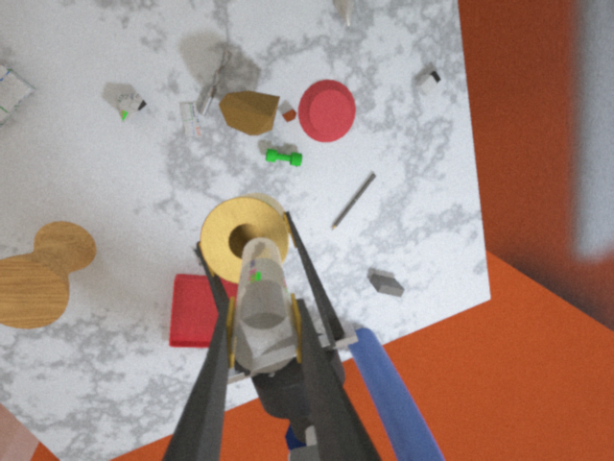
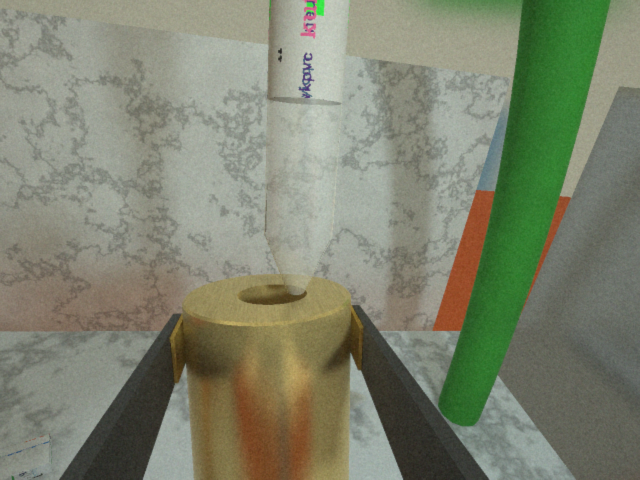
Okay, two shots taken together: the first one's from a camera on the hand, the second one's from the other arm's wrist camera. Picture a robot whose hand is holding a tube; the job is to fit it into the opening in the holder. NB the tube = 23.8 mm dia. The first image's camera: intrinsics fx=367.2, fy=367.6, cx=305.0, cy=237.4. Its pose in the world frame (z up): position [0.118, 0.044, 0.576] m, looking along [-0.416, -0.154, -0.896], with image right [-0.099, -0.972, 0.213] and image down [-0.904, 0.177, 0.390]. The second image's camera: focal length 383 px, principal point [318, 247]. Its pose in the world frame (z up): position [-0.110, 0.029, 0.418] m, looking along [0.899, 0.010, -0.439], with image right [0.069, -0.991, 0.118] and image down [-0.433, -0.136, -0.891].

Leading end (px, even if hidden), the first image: [260, 246]
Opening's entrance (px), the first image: [246, 242]
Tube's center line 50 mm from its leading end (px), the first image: [261, 269]
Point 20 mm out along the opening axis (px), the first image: [243, 247]
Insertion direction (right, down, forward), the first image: [-0.04, -0.15, 0.99]
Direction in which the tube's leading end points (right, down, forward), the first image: [-0.13, -0.24, 0.96]
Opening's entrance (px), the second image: [272, 293]
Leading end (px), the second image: [295, 291]
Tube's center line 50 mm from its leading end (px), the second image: [302, 151]
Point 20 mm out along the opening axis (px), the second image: [271, 241]
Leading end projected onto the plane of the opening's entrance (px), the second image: [295, 297]
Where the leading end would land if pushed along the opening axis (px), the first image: [261, 246]
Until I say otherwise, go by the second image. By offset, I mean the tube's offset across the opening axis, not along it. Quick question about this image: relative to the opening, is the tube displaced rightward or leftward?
It's displaced rightward.
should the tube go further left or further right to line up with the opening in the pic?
further left
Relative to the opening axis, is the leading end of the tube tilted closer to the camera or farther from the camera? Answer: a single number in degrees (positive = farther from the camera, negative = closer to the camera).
+6
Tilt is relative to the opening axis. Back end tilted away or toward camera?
toward
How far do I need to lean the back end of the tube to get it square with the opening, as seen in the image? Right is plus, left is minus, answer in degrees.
-3°
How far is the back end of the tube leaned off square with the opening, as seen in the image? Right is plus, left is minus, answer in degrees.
3°
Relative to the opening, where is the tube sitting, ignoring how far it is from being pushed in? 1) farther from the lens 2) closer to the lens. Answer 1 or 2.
2
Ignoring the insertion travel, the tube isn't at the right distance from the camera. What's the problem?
It's too close to the camera.
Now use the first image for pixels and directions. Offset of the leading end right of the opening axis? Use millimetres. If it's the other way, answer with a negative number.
+10
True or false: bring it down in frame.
False
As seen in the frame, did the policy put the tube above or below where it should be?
Below
